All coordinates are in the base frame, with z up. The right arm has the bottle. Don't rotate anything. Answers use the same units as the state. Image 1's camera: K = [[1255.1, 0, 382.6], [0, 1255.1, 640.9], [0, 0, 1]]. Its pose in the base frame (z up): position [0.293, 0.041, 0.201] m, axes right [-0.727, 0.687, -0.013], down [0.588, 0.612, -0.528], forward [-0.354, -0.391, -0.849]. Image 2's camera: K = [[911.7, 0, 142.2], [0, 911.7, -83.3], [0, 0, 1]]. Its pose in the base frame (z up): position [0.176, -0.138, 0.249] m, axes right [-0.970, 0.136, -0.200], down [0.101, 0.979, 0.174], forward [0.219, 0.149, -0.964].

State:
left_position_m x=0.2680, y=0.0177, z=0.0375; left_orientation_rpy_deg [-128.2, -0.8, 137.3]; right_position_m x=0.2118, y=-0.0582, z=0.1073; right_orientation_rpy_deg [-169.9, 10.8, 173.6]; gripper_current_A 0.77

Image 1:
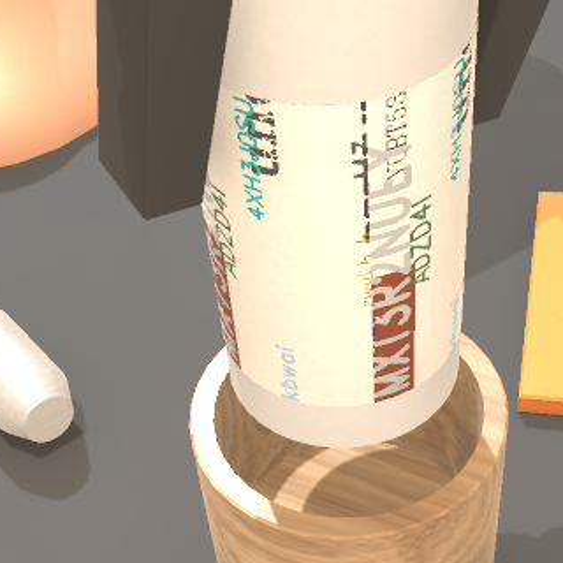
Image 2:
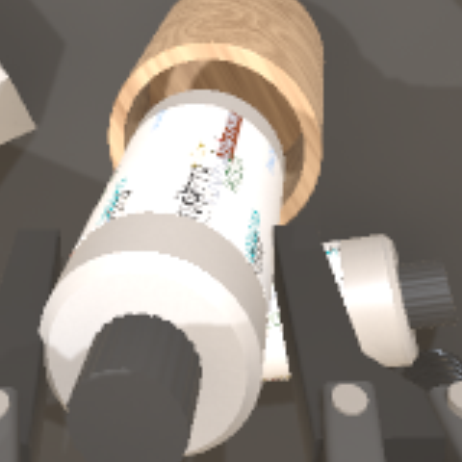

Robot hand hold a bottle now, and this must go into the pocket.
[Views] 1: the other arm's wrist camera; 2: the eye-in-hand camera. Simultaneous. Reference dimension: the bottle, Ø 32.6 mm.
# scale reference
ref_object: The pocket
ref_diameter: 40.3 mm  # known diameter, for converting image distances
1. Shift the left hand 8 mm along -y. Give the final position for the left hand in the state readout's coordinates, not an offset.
x=0.2680, y=0.0097, z=0.0375
